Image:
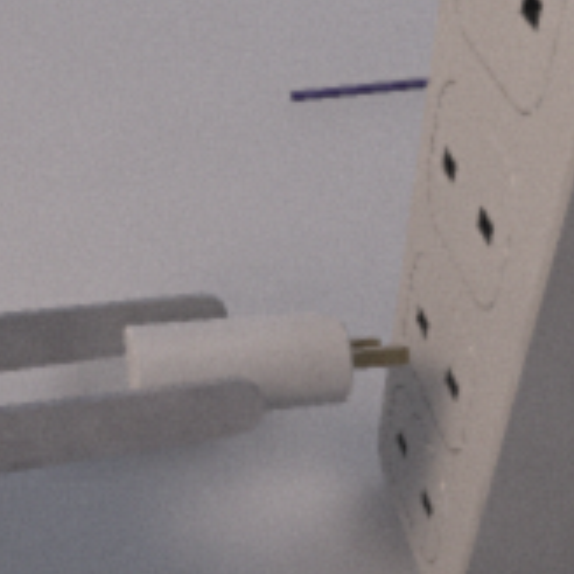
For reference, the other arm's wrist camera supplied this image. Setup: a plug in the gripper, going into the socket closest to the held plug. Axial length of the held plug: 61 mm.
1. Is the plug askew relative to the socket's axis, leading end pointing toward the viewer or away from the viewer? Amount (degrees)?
1° away
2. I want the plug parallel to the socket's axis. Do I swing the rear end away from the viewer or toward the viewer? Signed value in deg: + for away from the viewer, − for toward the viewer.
1
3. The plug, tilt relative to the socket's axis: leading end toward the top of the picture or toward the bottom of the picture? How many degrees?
2° down
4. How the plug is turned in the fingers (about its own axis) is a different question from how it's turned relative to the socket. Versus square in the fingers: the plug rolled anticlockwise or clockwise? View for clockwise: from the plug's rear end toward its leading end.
Anticlockwise
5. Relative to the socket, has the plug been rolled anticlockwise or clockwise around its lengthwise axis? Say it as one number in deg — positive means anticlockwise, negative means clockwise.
37
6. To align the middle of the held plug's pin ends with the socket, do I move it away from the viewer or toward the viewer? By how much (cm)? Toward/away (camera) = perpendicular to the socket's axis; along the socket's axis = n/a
Unclear from this view: somewhere between 0.3 cm toward and 0.8 cm away. A closer look or another angle would help.
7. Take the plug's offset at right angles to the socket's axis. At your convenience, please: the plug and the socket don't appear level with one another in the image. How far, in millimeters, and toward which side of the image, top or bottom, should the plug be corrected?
Toward the bottom, 2 mm
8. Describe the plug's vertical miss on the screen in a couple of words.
Too far up
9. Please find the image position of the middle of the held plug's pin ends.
(391, 349)
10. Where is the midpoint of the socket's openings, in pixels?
(436, 352)
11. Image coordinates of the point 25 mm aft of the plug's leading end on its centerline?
(288, 358)
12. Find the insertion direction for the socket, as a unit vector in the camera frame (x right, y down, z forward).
[0.96, -0.14, 0.24]
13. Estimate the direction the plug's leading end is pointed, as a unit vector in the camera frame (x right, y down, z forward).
[0.96, -0.10, 0.26]
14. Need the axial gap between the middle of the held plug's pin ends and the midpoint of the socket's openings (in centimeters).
1.1
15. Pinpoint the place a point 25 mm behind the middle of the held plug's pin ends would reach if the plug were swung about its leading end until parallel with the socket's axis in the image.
(288, 363)
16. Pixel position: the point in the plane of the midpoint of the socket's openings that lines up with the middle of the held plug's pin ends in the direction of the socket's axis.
(434, 343)
